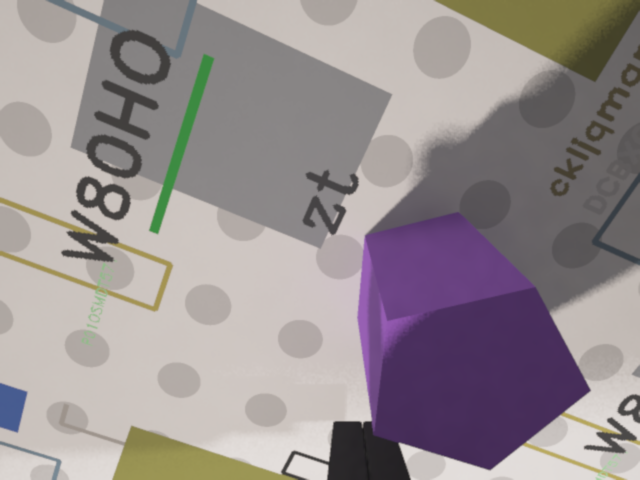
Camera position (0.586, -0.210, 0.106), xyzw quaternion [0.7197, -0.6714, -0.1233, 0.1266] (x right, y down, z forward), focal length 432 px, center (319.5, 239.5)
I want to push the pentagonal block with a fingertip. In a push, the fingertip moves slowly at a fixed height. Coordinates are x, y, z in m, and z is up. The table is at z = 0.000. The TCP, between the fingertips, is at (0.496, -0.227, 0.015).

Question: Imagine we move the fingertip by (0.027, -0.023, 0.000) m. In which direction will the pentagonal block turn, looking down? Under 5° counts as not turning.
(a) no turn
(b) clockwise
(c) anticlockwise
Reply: c

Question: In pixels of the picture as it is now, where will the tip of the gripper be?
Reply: (463, 363)

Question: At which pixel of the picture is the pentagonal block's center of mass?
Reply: (443, 322)

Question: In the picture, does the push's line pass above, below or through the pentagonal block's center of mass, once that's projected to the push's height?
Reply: Below it
